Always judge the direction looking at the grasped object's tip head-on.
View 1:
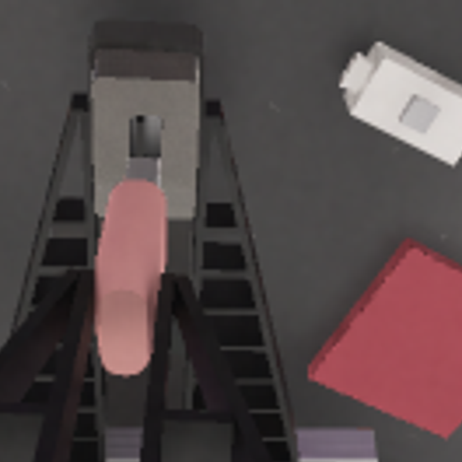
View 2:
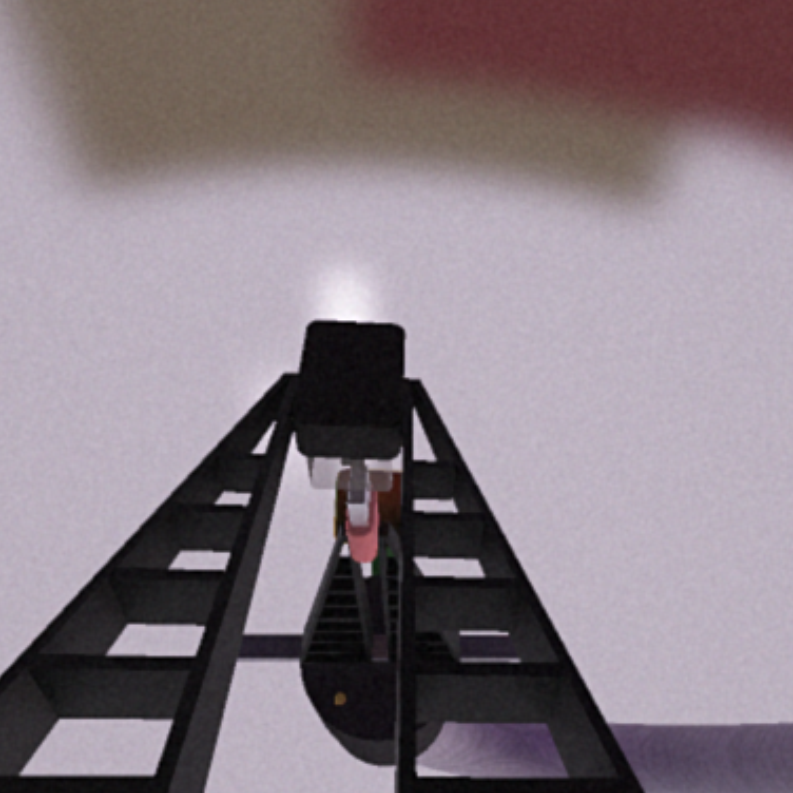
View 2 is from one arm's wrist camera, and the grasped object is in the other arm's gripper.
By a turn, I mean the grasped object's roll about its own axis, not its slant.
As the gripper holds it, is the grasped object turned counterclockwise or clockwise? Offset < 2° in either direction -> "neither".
neither
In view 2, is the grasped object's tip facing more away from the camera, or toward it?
Toward
